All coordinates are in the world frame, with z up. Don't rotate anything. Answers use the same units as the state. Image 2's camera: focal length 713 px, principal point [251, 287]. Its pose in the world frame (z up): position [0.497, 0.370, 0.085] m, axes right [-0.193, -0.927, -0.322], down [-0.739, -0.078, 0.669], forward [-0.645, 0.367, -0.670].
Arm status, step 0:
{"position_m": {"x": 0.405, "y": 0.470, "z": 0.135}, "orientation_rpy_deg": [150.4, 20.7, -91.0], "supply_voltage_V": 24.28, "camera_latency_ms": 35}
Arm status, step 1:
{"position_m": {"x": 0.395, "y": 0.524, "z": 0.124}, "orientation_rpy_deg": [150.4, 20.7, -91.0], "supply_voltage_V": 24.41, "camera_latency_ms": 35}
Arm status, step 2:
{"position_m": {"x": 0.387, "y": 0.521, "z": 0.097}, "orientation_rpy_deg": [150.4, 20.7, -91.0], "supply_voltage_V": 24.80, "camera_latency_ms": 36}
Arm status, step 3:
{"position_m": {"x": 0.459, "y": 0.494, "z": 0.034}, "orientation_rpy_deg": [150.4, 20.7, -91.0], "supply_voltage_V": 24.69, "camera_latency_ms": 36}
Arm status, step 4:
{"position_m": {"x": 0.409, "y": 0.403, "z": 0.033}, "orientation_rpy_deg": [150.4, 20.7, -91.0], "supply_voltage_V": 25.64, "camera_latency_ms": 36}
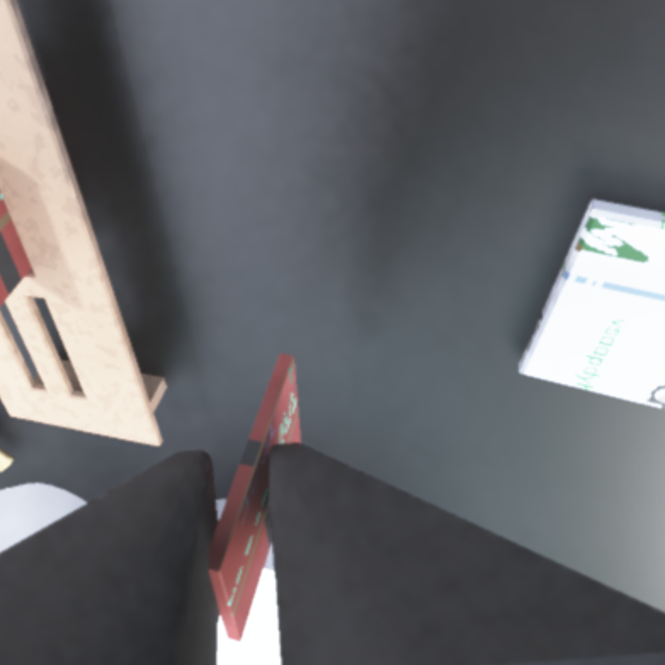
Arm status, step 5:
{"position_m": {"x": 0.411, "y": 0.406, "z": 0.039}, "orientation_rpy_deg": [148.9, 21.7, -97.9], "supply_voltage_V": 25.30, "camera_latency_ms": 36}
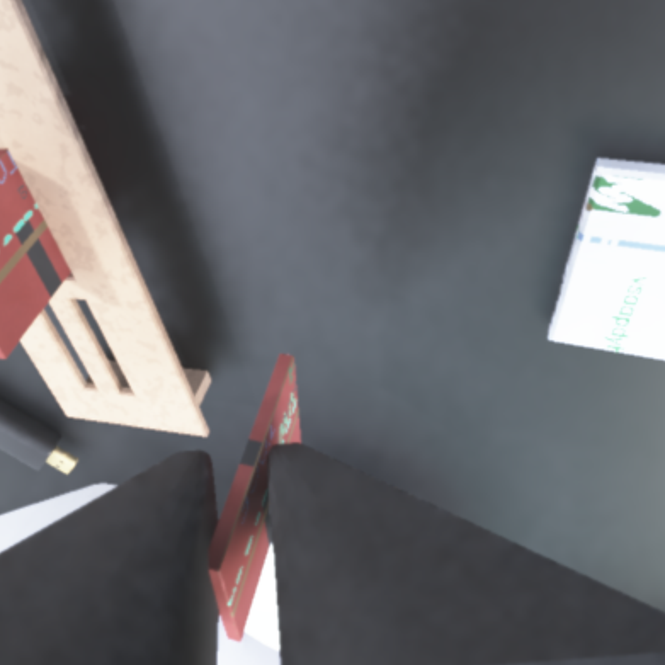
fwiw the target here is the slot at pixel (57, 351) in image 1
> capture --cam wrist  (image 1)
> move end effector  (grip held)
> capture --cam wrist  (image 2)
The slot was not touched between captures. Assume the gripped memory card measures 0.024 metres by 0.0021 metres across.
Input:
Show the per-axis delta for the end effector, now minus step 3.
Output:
{"x": -0.048, "y": -0.088, "z": 0.005}
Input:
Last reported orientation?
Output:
[148.9, 21.7, -97.9]
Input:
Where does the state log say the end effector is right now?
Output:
{"x": 0.411, "y": 0.406, "z": 0.039}
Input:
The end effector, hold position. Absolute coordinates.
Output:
{"x": 0.411, "y": 0.406, "z": 0.039}
